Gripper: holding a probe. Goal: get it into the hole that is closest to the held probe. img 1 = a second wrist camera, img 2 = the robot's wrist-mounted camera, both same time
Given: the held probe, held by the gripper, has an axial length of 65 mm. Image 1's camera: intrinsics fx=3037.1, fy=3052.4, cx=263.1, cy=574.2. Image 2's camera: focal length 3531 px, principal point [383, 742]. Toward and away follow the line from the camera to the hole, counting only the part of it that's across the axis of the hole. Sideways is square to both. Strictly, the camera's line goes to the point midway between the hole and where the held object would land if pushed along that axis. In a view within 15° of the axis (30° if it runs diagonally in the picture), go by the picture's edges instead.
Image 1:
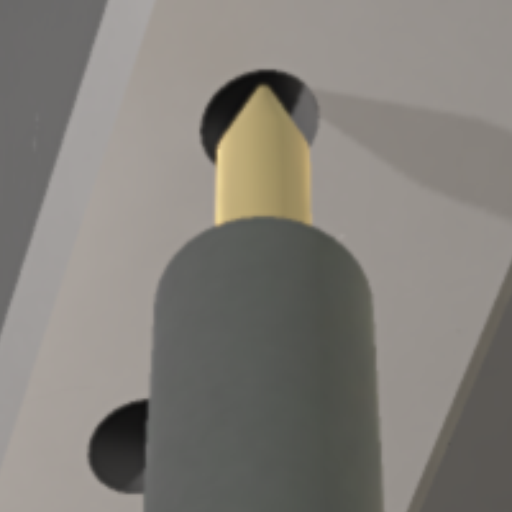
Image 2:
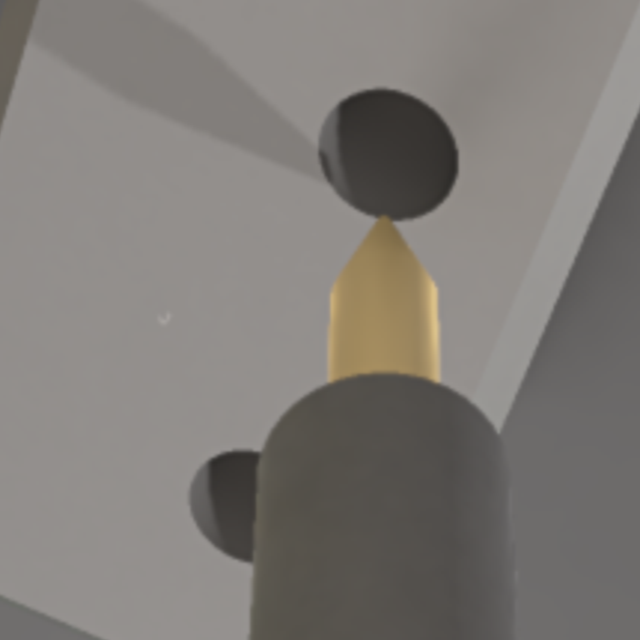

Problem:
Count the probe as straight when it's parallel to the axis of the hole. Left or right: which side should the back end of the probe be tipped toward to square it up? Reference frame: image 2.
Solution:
Left
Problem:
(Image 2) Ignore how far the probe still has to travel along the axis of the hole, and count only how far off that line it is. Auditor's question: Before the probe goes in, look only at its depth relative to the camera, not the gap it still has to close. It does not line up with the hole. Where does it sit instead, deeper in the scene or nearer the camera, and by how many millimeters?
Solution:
Deeper in the scene, 2.4 mm
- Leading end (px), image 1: [263, 91]
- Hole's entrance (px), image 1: [259, 124]
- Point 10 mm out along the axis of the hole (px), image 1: [305, 219]
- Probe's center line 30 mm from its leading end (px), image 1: [263, 409]
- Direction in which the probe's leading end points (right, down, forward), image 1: [0.00, -0.60, 0.80]
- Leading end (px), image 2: [383, 222]
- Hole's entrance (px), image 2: [388, 155]
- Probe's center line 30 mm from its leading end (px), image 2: [383, 596]
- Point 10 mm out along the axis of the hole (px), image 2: [334, 258]
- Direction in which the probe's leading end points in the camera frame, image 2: [0.00, -0.60, 0.80]
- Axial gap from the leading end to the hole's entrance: 1.3 mm
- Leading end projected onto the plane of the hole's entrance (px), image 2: [390, 209]
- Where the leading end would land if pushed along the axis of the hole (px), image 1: [257, 79]
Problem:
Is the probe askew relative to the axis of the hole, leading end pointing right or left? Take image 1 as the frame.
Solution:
Right
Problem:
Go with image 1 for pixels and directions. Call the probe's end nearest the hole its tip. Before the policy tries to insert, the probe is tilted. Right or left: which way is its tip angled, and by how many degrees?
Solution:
Right, 12 degrees
